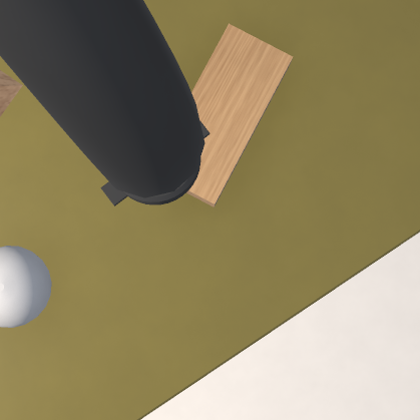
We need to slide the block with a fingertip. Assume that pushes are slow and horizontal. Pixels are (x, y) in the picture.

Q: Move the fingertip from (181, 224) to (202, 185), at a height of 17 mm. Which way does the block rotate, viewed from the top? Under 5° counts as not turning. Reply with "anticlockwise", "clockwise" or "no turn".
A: no turn
